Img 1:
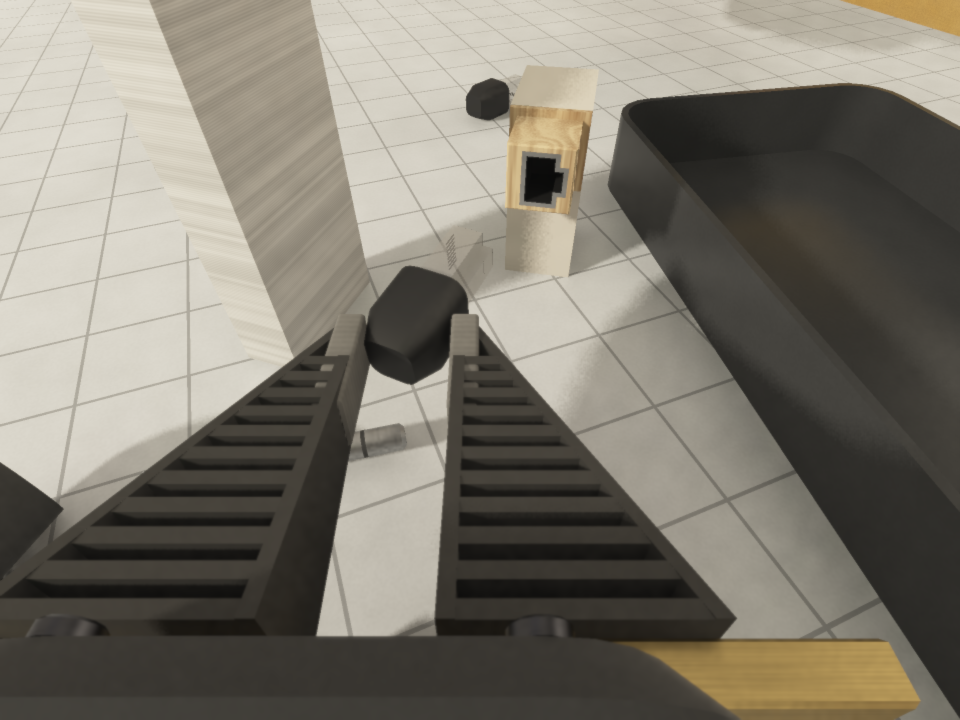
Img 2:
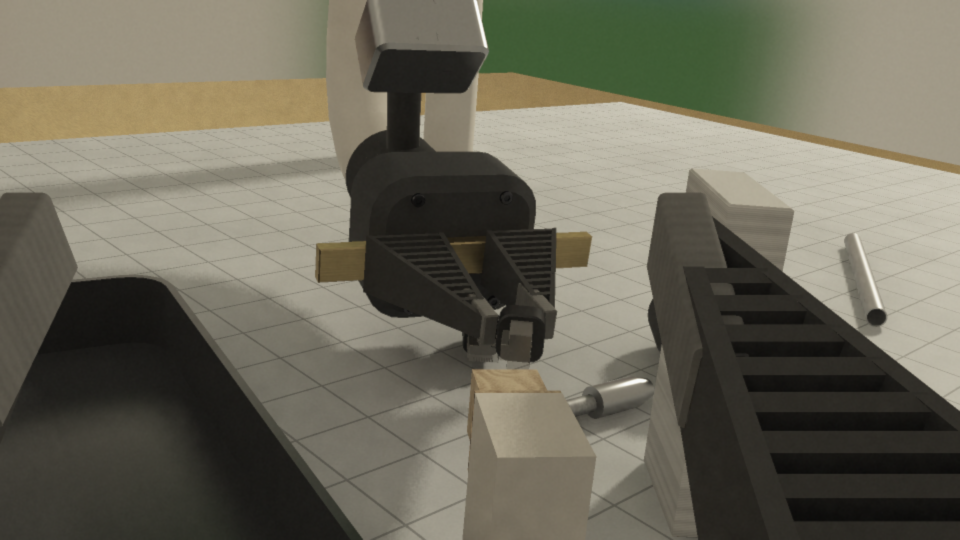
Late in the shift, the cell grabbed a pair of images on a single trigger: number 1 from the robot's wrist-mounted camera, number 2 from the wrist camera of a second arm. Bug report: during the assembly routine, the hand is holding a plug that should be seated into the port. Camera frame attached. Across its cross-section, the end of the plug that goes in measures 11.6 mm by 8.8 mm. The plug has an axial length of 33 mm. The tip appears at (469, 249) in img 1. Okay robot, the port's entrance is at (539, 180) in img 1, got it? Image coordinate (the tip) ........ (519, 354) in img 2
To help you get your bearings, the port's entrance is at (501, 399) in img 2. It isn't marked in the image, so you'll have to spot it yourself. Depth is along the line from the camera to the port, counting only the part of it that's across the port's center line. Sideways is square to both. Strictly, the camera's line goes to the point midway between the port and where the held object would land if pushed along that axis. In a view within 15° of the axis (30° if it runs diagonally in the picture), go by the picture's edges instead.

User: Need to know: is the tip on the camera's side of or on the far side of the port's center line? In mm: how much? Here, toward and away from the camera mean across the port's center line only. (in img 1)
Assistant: 3.3 mm to the far side
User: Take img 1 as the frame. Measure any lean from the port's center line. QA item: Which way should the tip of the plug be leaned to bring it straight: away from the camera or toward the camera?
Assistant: The tip should be leaned 9° away from the camera.
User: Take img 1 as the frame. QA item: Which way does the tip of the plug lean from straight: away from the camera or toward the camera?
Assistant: The tip leans 9° toward the camera.
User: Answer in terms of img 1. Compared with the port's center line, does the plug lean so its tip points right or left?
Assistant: right
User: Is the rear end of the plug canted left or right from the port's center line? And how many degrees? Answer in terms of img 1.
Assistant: 12° left
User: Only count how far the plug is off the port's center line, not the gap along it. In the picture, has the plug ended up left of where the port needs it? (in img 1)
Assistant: Yes
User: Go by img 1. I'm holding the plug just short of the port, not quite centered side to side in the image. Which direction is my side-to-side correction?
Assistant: Rightward.
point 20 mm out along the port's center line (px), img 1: (527, 225)
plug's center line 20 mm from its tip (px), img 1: (424, 314)
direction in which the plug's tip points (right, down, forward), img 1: [0.43, -0.73, 0.53]
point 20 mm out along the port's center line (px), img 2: (488, 366)
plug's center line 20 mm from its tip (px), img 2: (520, 334)
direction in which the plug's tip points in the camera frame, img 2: [-0.07, 0.22, -0.97]
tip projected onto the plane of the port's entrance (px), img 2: (542, 402)
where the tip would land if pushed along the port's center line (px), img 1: (495, 179)
